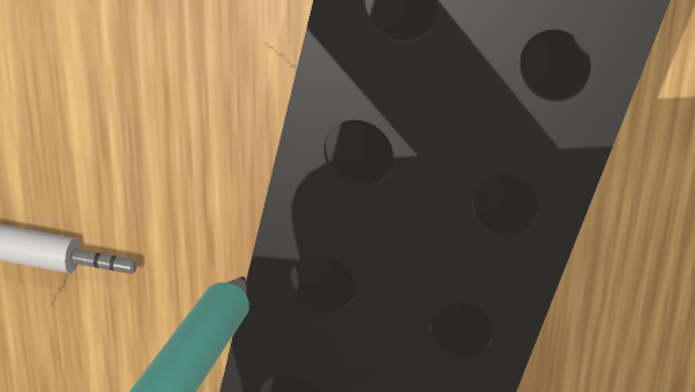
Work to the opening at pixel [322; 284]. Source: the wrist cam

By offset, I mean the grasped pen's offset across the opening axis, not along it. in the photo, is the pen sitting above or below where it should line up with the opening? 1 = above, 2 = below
1

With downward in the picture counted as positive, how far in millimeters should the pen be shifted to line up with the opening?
+3 mm

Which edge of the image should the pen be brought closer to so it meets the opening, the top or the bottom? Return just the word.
bottom

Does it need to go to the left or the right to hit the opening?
right

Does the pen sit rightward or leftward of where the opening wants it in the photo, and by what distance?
Leftward, 15 mm

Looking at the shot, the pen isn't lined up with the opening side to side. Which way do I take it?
Right
